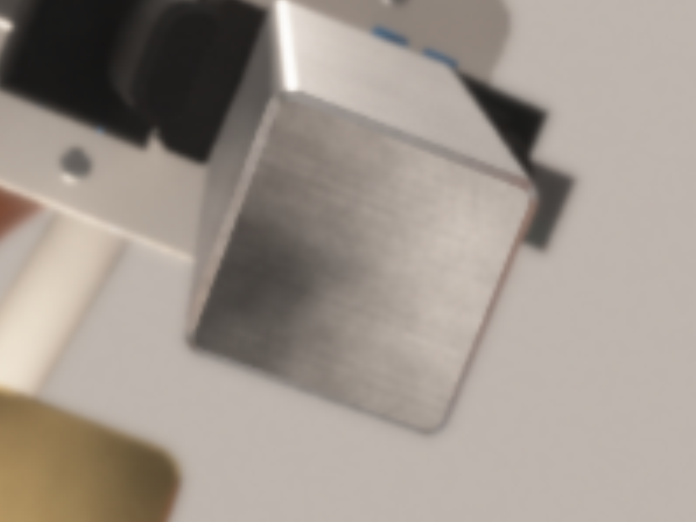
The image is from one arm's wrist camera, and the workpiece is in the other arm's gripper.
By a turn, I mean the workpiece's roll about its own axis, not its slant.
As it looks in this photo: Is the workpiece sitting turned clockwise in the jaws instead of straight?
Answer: no
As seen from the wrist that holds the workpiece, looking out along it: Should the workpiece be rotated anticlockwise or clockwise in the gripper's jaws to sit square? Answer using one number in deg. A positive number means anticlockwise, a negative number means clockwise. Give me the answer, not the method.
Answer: 3
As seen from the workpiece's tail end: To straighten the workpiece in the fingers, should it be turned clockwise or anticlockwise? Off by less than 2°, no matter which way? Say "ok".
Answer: anticlockwise
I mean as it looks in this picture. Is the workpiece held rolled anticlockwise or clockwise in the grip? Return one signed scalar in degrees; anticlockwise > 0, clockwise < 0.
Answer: 3
